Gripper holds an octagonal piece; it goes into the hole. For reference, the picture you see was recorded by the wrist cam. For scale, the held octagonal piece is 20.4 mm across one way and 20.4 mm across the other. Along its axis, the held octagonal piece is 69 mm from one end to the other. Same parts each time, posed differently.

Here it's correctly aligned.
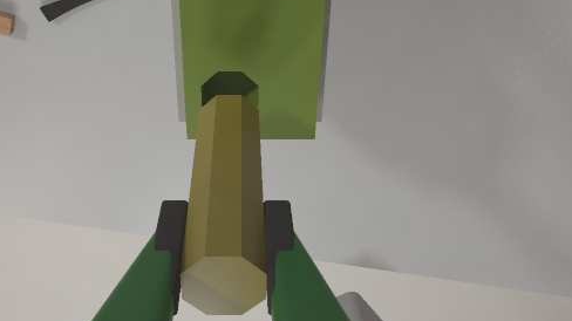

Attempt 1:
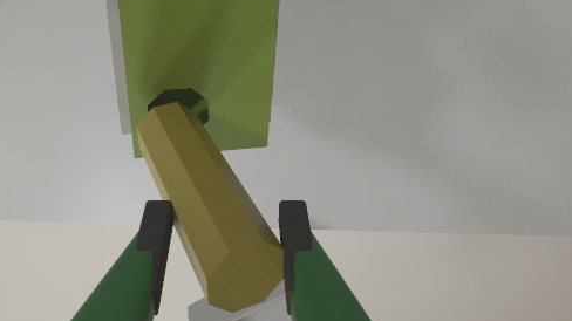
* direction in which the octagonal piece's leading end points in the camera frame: [-0.39, -0.40, 0.83]

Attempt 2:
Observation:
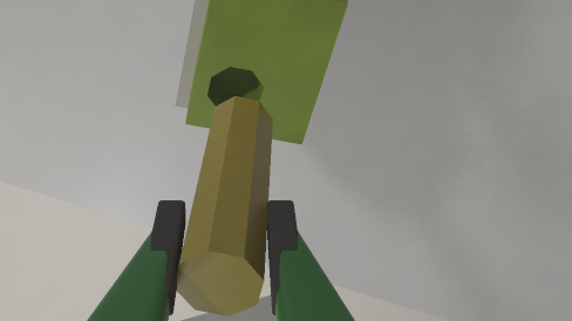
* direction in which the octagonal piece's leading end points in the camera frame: [0.08, -0.45, 0.89]

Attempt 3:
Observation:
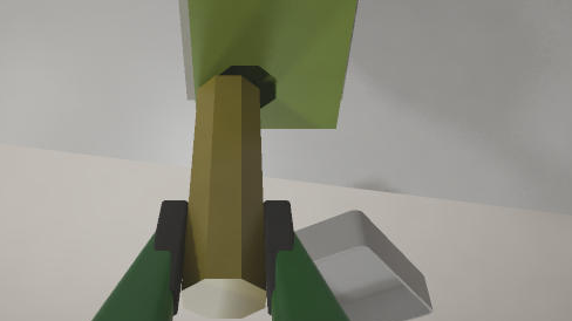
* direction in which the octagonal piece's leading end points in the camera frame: [0.00, -0.65, 0.76]

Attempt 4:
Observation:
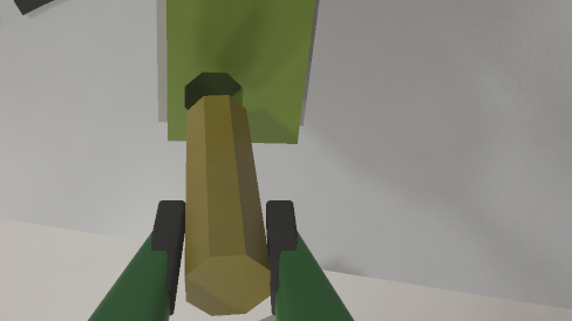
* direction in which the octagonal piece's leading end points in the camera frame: [-0.08, -0.47, 0.88]

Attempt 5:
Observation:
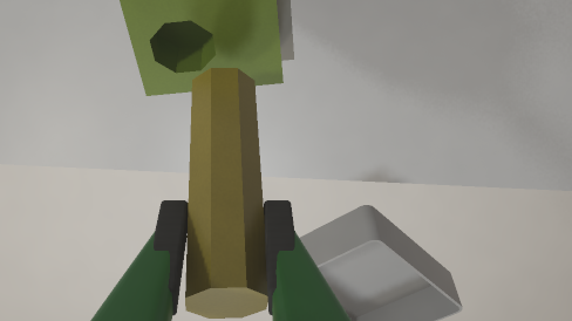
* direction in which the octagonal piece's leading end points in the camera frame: [-0.04, -0.73, 0.69]

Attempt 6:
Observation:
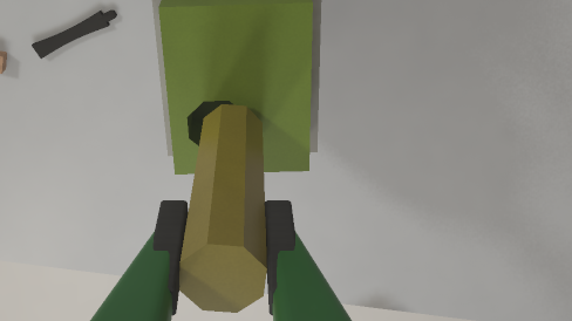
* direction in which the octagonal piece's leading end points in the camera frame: [0.02, -0.38, 0.92]

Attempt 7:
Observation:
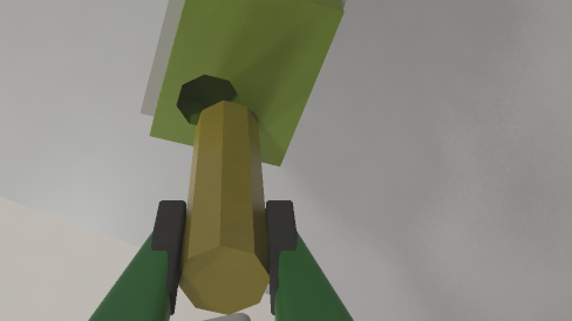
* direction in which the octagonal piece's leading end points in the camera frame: [-0.02, -0.41, 0.91]
